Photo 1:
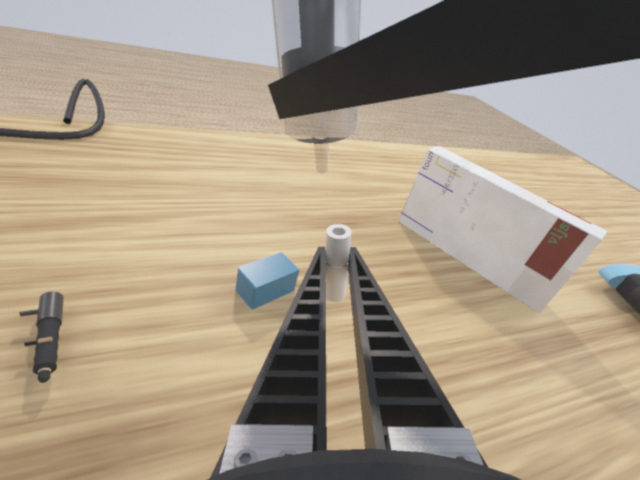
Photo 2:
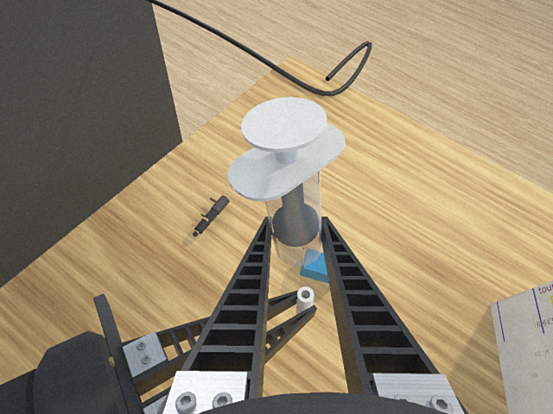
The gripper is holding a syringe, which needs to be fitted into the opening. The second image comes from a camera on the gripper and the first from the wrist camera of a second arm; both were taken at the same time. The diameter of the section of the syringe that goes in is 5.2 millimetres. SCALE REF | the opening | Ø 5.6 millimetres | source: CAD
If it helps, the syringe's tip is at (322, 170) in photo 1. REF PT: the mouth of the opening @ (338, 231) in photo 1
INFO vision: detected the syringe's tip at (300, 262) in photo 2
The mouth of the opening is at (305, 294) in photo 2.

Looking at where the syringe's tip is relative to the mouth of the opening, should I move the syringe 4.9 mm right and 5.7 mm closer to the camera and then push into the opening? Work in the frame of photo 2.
No. Swing the syringe's rear end 5.8 deg right, pivoting on its tip. Then make that move, and slide it straight in.

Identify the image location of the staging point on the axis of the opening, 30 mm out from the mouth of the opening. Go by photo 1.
(343, 161)

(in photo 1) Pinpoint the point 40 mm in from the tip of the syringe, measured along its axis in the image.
(318, 48)

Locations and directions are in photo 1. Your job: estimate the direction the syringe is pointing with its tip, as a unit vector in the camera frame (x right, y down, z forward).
[0.03, 0.75, 0.66]

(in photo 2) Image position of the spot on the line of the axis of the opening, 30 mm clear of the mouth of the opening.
(308, 269)

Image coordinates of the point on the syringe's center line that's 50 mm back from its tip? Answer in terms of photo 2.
(293, 203)

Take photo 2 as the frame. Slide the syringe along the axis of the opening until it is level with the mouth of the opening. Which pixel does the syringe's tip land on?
(298, 284)

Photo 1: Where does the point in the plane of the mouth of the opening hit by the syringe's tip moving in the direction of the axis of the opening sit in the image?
(320, 230)

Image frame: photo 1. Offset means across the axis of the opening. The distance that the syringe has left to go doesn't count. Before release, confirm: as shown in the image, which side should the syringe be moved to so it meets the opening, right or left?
Right
